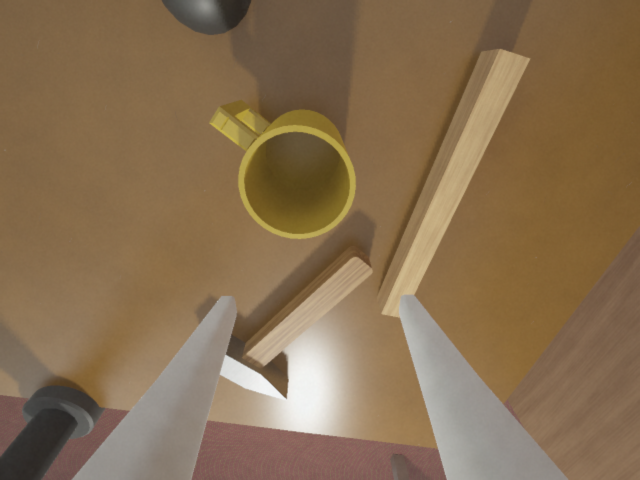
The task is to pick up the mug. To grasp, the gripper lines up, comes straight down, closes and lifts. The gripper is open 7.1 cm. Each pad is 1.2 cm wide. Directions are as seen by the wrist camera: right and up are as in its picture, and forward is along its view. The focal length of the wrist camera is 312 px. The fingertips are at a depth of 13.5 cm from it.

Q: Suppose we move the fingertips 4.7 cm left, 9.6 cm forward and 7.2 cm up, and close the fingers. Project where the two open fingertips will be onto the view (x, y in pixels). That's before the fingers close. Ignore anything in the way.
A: (207, 180) and (303, 180)

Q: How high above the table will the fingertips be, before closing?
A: 5.8 cm

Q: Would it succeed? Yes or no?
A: Yes

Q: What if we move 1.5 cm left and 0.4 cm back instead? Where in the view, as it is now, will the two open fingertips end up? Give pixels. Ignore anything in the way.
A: (197, 306) and (366, 305)

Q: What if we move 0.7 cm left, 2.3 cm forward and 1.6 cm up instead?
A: (234, 263) and (374, 262)

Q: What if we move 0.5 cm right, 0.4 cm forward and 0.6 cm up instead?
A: (250, 290) and (408, 288)

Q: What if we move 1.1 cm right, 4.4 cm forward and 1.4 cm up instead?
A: (276, 264) and (399, 263)
